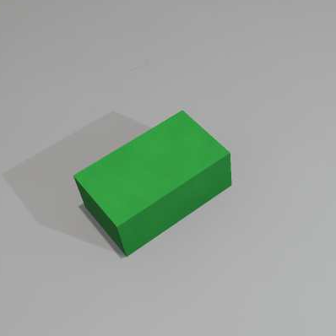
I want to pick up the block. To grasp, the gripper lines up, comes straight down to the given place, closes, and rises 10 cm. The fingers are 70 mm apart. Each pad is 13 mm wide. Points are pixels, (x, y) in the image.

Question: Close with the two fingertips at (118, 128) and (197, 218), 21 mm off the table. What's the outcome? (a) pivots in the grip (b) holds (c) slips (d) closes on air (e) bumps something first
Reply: b
